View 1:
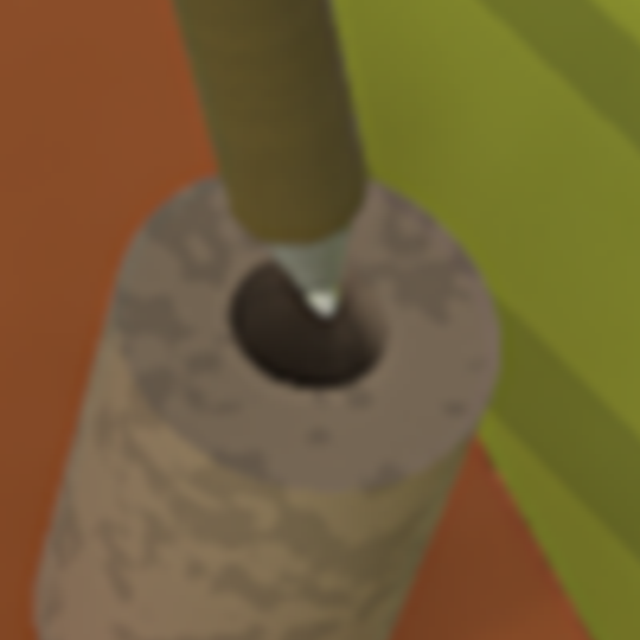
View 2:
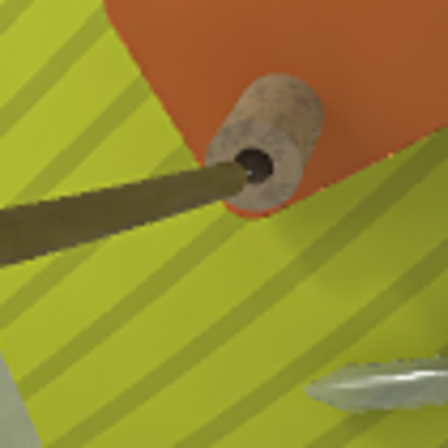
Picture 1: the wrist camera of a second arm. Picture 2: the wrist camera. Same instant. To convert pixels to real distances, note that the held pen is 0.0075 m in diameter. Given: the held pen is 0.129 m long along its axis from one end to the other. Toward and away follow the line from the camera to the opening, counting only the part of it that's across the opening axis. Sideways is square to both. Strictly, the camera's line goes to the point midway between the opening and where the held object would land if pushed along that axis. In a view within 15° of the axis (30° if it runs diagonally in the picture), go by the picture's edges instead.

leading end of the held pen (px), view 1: (327, 306)
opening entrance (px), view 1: (308, 322)
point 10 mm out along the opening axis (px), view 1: (344, 217)
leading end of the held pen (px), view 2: (247, 173)
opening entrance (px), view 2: (252, 166)
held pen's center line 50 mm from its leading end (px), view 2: (161, 197)
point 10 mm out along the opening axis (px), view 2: (242, 184)
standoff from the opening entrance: 3 mm
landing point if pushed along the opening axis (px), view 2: (250, 168)
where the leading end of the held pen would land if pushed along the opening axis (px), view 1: (317, 333)

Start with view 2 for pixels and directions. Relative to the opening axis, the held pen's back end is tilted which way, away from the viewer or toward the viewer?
toward

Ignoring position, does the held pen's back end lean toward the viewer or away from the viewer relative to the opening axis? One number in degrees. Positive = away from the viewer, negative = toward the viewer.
-13.7

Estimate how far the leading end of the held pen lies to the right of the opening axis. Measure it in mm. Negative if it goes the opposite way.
0

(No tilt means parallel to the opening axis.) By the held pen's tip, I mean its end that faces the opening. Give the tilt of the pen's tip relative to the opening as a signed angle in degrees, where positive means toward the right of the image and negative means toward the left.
+12.7°

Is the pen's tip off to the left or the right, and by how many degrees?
The right, 12.7°

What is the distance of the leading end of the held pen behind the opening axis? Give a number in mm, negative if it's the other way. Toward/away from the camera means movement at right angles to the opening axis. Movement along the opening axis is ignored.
1

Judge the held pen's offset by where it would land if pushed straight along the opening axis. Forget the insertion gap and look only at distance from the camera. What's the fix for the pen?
Move it toward the camera.

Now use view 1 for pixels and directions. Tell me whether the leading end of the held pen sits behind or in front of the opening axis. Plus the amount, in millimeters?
in front, 1 mm
